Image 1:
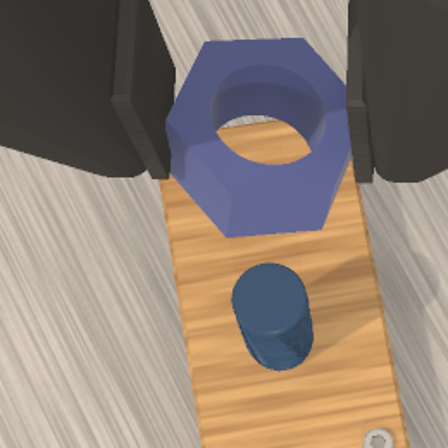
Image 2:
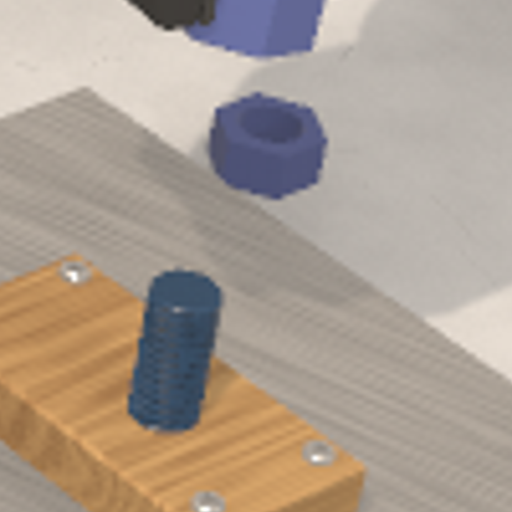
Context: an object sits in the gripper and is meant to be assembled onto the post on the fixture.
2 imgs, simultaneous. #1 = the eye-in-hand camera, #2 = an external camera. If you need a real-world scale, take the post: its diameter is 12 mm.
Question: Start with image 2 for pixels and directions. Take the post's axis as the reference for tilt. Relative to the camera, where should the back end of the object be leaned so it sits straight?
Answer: Toward the camera
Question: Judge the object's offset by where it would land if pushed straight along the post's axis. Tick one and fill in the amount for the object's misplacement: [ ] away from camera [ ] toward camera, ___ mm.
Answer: Away from camera, 4 mm
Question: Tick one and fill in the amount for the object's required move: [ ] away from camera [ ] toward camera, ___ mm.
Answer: Toward camera, 4 mm
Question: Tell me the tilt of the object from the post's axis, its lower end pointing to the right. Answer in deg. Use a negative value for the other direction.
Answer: -3
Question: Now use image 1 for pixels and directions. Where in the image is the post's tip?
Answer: [269, 297]
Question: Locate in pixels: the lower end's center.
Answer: [260, 161]
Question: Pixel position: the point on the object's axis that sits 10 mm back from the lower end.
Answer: [268, 114]
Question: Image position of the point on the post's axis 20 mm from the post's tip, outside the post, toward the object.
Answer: [257, 254]
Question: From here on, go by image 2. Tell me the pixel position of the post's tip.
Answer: [187, 290]
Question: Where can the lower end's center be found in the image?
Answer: [239, 31]
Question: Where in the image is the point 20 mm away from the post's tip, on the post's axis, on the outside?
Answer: [207, 183]
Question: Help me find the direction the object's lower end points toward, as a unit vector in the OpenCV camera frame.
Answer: [-0.15, 0.89, 0.44]
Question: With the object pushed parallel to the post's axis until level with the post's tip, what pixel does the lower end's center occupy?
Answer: [191, 277]
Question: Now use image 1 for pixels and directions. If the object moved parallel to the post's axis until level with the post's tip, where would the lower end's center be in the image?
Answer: [285, 281]
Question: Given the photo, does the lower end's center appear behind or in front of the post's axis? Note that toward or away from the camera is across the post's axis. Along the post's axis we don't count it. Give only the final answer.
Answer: Behind
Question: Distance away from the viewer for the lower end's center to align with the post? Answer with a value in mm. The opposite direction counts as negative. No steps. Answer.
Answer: -2
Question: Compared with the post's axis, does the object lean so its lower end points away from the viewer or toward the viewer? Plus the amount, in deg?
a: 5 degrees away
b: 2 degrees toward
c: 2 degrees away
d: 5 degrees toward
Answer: d
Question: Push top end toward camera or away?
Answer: toward
